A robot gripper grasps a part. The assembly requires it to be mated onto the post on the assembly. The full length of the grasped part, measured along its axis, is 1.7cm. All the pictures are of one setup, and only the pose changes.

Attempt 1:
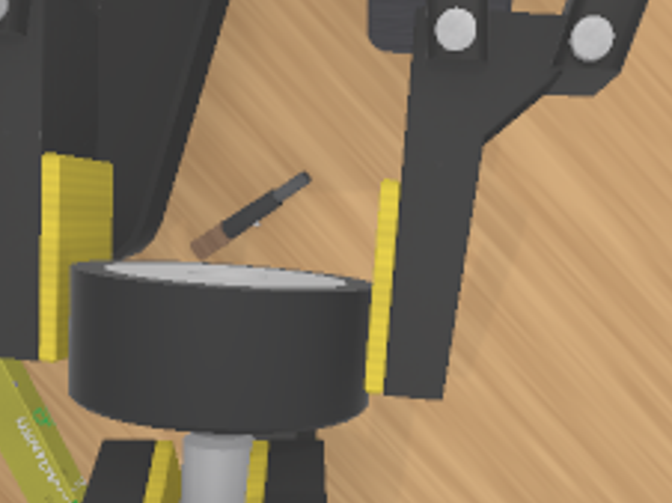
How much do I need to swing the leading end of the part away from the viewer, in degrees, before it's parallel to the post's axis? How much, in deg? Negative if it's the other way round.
0

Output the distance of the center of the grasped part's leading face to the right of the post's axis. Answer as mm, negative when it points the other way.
0.0

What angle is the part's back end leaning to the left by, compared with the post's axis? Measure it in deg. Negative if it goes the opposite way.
0

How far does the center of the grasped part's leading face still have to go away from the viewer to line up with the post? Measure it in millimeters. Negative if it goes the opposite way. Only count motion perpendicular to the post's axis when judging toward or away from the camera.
-0.1

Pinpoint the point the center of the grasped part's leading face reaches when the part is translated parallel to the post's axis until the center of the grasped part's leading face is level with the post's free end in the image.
[220, 431]

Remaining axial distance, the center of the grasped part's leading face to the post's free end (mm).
4.8 mm

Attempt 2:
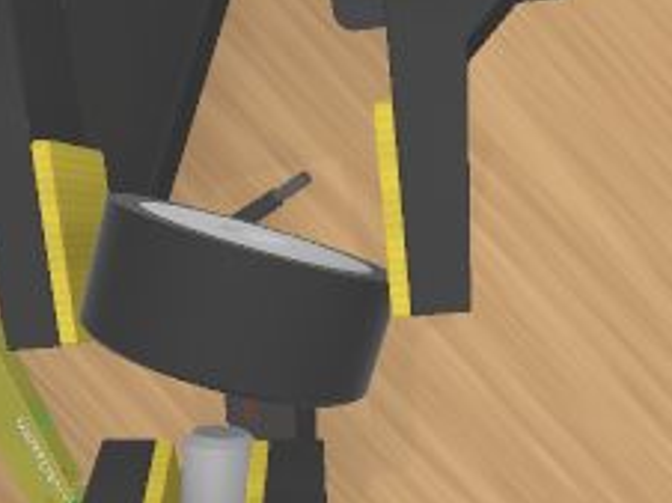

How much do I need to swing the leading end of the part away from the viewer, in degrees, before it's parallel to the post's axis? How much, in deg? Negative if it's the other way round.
-4

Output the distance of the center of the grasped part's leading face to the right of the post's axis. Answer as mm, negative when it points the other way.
0.4

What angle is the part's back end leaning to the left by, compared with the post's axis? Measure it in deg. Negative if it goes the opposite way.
-12

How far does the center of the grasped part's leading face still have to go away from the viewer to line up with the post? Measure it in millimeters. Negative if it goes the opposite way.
-2.0

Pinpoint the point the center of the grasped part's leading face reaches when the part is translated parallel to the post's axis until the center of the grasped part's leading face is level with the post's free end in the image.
[223, 428]

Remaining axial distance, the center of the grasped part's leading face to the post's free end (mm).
10.4 mm

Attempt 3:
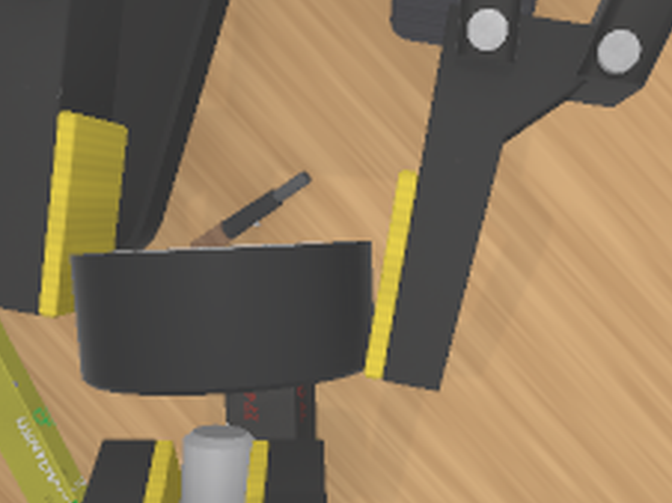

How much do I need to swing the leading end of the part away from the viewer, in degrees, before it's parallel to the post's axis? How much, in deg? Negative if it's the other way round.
2

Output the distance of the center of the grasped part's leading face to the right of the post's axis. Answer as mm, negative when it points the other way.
1.3

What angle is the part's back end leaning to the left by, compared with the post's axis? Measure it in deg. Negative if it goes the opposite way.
7

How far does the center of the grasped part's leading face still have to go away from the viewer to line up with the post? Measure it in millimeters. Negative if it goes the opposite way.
-2.5

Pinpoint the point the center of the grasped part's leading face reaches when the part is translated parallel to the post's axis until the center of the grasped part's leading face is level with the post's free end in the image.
[229, 427]

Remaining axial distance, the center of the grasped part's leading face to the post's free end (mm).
8.3 mm

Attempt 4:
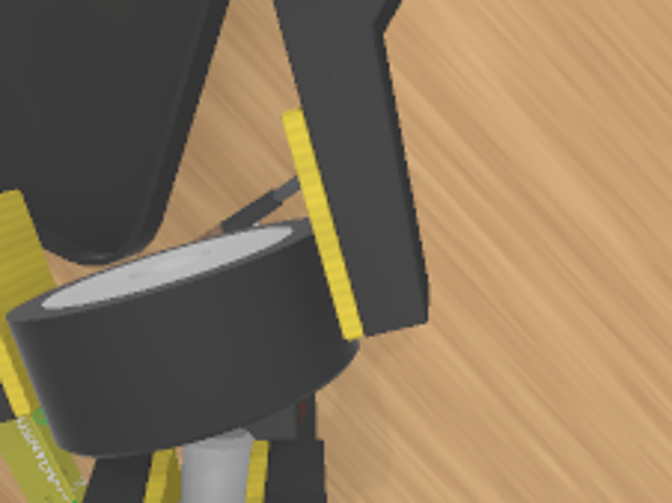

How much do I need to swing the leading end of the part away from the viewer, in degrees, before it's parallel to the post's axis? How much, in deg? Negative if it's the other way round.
-4

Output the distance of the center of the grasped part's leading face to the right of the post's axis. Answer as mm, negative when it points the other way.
-1.4

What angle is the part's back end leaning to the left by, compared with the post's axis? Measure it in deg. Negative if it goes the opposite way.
20

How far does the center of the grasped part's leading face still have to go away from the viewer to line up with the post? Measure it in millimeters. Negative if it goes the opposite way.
5.9

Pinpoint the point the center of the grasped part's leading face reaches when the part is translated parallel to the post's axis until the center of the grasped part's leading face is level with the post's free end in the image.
[209, 442]

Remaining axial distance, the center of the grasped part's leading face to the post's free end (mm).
7.1 mm

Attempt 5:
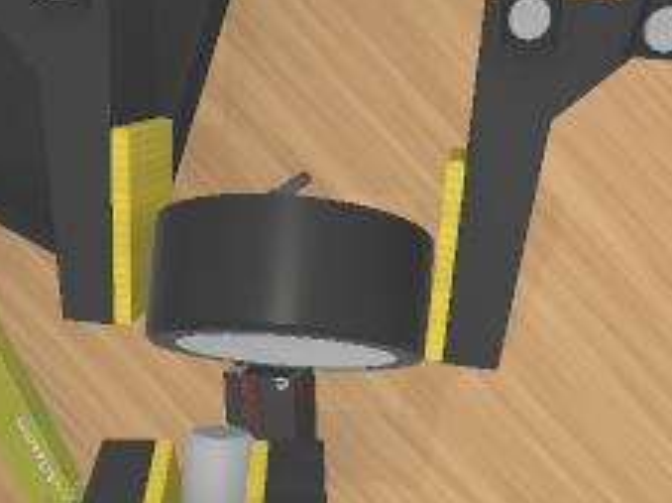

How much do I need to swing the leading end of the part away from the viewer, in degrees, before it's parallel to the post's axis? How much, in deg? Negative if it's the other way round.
17

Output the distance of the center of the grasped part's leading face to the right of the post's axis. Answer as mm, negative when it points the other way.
8.7

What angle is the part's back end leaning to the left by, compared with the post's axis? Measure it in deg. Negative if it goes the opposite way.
-1

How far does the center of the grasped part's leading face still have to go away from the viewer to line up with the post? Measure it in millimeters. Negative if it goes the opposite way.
-5.4

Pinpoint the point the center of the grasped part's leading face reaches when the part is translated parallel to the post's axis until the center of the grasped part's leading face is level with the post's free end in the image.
[282, 425]

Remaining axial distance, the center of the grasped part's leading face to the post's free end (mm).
10.6 mm

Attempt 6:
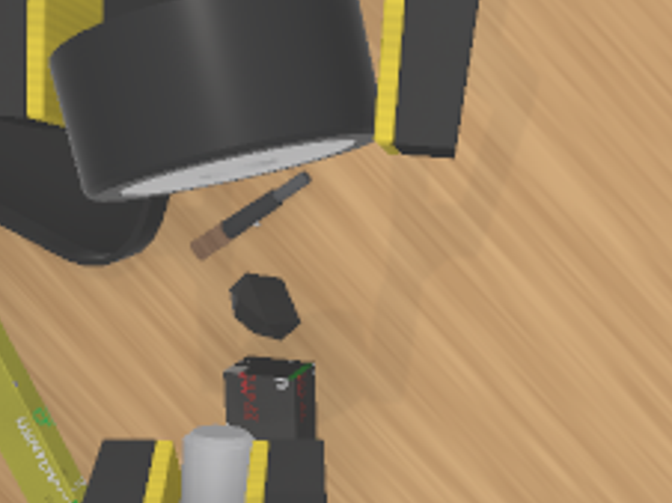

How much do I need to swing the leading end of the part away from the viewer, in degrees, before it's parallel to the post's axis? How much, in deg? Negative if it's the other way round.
3

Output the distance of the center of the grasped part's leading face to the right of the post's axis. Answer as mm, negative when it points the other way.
0.8

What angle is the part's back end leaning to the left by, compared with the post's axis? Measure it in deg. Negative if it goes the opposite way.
17

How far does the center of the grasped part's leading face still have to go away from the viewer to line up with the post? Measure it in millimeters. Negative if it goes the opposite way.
-1.4

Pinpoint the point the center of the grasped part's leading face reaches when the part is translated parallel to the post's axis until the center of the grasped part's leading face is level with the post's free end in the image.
[226, 429]

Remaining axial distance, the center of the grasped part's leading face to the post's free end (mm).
35.5 mm

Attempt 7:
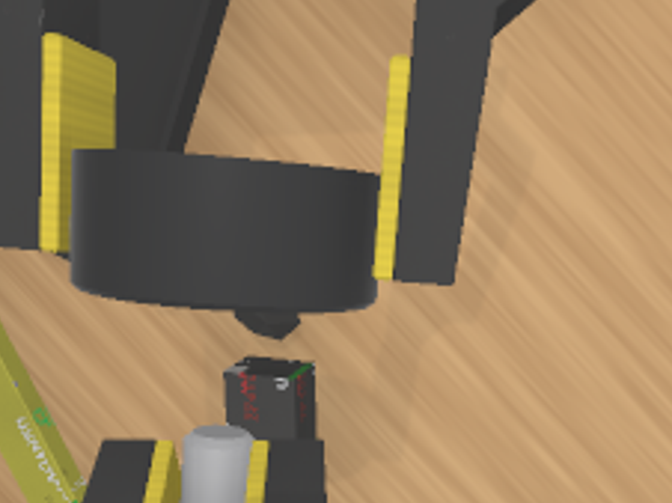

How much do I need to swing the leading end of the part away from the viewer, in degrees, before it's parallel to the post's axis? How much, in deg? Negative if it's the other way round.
0

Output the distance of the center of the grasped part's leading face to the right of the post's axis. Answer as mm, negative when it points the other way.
0.0

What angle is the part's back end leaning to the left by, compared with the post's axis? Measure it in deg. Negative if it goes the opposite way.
0

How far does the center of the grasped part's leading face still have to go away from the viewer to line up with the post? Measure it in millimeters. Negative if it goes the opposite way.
0.0

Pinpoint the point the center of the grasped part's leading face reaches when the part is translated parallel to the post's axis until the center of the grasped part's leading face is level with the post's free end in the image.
[220, 431]

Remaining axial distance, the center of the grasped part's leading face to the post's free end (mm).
19.0 mm

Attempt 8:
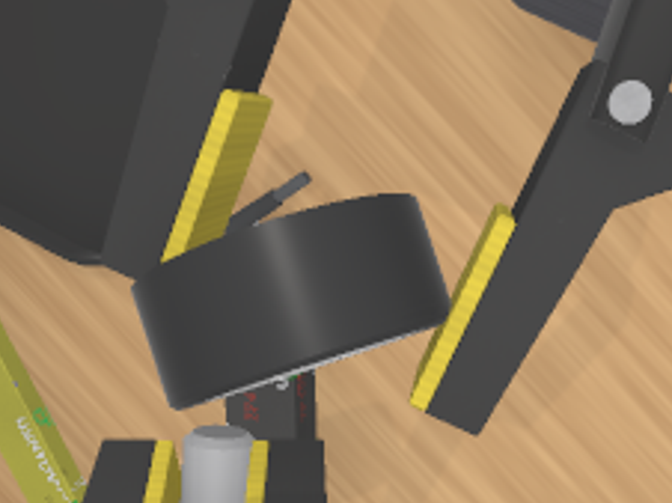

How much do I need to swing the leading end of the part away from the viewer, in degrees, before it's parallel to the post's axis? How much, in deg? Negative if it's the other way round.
12

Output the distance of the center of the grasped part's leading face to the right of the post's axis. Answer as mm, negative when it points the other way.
12.4

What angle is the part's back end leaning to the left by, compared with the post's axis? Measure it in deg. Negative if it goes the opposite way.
22

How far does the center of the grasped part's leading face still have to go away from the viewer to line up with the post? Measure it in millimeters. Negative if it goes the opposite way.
1.4

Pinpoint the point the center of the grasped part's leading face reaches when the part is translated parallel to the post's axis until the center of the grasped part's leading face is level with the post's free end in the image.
[310, 438]

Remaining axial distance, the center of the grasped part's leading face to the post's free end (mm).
10.2 mm
